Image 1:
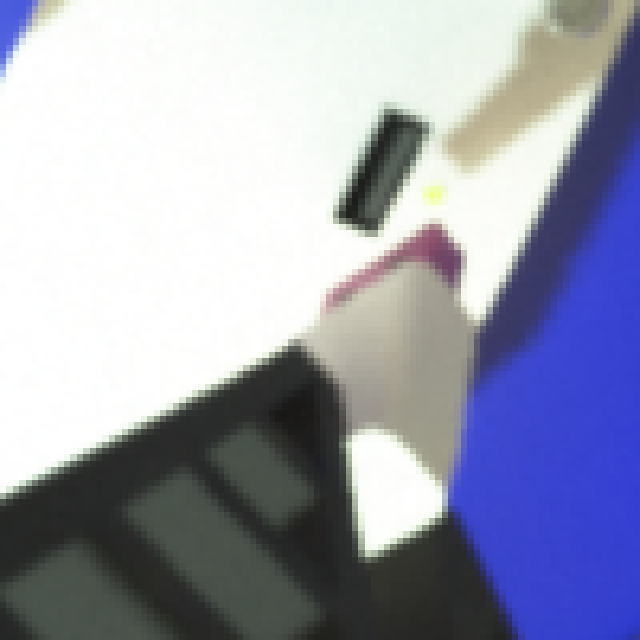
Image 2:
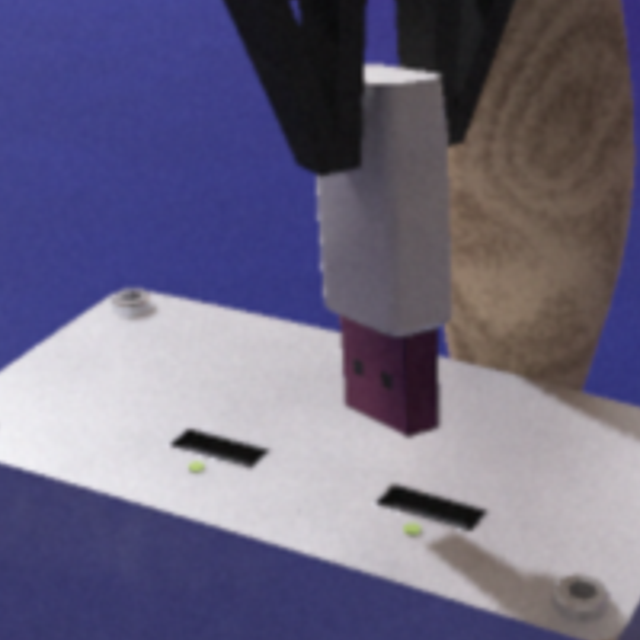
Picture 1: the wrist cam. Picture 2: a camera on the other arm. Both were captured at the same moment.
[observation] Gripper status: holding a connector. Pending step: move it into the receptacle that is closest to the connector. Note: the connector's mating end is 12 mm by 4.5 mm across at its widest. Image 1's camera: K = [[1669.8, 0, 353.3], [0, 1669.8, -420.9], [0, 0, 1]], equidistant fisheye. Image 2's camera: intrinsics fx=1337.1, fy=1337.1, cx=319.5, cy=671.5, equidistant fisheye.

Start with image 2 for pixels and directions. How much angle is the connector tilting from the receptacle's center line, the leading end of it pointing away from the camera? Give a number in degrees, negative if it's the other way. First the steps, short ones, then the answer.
If it were straight, the connector would be seen about 59° from end-on
It's seen about 67° from end-on
Its back end leans 67 - 59 = 8° away from the camera, so its leading end points toward the camera
Answer: -8
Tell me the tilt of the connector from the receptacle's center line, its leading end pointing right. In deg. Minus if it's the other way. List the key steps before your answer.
Leading end at (391, 417)
30 mm back along its center line: (379, 148)
If it were straight, that would be at (393, 159)
The difference has a component of 14.7 px left
At about 10.06 px/mm, that's 14.7 / 10.06 = 1.5 mm
Its back end leans asin(1.5 / 30) = 3° that way, so its leading end points right
Answer: 3
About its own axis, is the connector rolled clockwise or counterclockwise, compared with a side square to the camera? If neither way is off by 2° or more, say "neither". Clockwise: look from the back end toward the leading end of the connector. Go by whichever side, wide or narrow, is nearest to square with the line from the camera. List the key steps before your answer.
Across its leading end, its midline runs from (374, 422) to (408, 412)
Square to the camera, that would run from (370, 418) to (412, 416)
So it's rolled about 35° counterclockwise
Answer: counterclockwise
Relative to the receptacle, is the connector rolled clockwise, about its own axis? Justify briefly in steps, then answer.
Across its leading end, its midline runs from (374, 422) to (408, 412)
Matched to the receptacle, that would run from (382, 425) to (400, 410)
So it's rolled about 28° clockwise
Answer: yes
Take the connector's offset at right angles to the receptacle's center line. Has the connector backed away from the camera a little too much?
No
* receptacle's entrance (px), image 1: (381, 173)
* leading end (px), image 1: (395, 272)
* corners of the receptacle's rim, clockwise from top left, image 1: (385, 104), (434, 124), (376, 240), (328, 220)
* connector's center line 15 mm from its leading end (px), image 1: (375, 353)
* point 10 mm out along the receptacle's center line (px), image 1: (383, 210)
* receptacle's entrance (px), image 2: (431, 507)
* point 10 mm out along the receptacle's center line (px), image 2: (433, 433)
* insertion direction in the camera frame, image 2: [0.02, 0.75, 0.66]
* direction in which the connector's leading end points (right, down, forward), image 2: [0.06, 0.83, 0.56]
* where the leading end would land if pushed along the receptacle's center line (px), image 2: (390, 511)
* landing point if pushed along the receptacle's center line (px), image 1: (392, 221)
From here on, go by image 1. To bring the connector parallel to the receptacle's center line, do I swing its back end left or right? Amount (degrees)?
8° right
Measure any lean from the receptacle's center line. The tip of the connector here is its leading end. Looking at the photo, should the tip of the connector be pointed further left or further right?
It should be pointed further left.
